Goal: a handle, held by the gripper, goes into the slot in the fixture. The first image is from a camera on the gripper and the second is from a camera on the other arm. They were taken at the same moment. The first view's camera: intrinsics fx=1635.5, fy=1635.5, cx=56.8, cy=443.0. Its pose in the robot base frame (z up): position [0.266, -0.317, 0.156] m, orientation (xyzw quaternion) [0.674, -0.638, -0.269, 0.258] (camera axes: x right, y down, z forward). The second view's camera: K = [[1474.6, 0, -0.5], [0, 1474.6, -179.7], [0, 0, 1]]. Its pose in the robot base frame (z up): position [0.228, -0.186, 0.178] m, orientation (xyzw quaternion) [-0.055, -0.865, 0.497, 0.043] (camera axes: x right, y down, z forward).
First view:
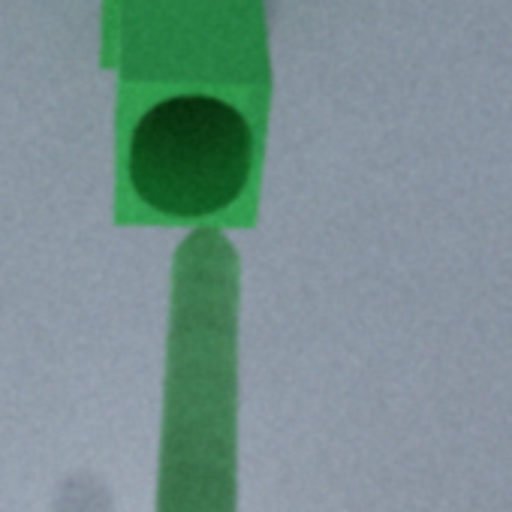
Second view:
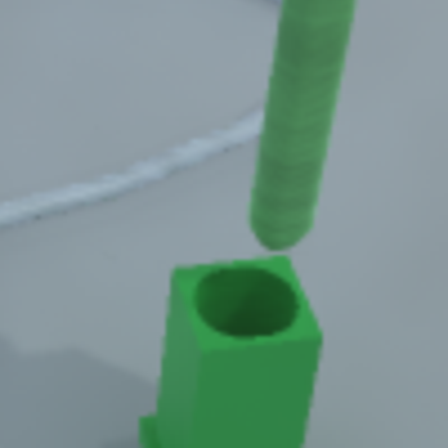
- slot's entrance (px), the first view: [190, 157]
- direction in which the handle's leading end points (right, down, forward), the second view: [-0.02, 0.83, 0.55]

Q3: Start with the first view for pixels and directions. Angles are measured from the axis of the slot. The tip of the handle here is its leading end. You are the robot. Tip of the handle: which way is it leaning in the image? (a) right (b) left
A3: a

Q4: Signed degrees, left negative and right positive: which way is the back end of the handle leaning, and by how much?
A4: -3°
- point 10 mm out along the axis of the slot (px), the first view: [192, 213]
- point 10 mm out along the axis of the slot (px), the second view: [253, 252]
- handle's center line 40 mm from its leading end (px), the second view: [314, 29]
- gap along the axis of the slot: 10 mm
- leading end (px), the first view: [206, 248]
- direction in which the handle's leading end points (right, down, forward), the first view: [0.09, -0.68, 0.73]
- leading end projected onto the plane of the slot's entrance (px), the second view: [269, 289]
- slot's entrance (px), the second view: [246, 301]

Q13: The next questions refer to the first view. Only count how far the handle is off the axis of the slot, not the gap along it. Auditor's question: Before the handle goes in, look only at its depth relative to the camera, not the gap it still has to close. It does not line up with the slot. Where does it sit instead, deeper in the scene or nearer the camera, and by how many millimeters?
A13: Deeper in the scene, 4 mm
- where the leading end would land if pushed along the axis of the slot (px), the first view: [203, 190]
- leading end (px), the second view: [277, 238]

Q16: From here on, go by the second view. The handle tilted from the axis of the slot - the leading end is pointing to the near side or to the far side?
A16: far side

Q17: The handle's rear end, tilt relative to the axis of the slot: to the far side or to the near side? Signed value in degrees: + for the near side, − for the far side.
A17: 3
